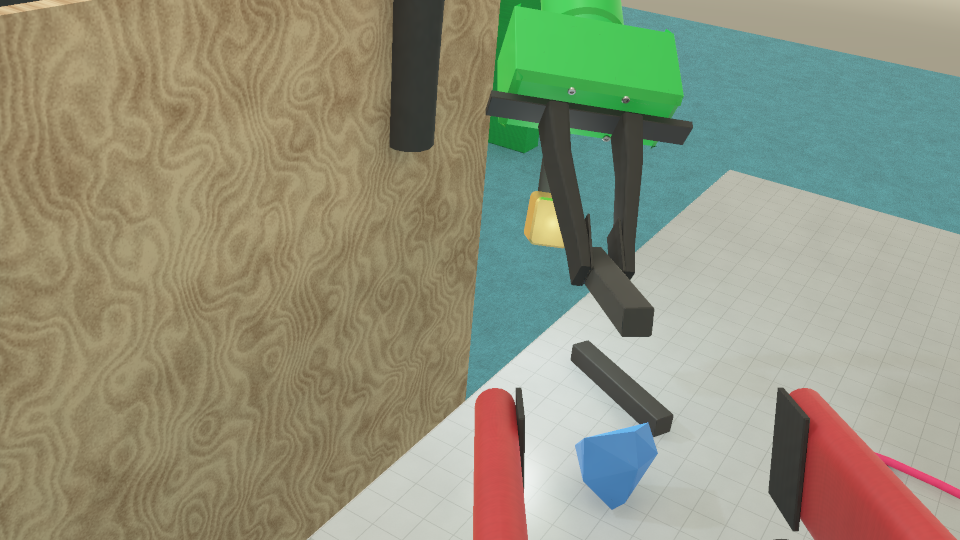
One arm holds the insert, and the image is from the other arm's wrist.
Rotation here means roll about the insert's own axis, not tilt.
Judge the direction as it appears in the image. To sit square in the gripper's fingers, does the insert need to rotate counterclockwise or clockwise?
Clockwise
